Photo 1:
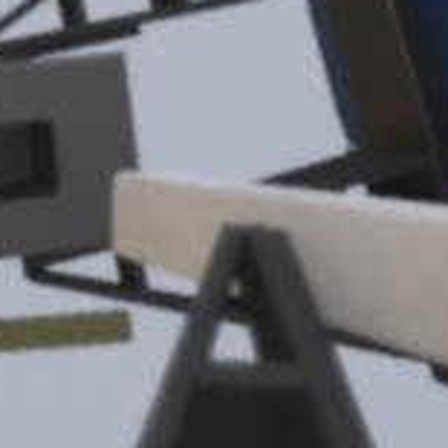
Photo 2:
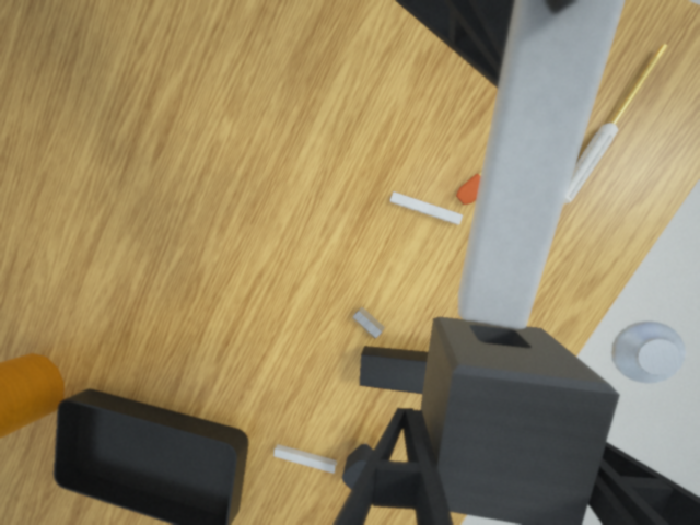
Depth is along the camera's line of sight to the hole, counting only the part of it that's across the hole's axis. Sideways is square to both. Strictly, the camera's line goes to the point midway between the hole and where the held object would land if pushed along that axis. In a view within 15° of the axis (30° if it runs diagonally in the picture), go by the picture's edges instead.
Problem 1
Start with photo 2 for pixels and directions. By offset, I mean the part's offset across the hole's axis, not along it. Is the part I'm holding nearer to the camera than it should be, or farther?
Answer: It's nearer than it should be.
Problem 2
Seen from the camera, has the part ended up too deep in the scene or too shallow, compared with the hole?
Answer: Too shallow
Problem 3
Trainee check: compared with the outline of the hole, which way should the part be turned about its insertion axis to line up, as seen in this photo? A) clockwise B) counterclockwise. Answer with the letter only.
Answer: B
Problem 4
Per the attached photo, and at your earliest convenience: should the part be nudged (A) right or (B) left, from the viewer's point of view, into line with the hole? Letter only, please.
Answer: A
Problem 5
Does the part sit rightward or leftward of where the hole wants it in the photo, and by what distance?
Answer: Leftward, 2.1 mm
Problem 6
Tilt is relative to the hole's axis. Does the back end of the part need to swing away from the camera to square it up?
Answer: Yes
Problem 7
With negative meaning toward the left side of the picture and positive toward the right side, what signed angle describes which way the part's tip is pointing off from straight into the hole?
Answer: -3°
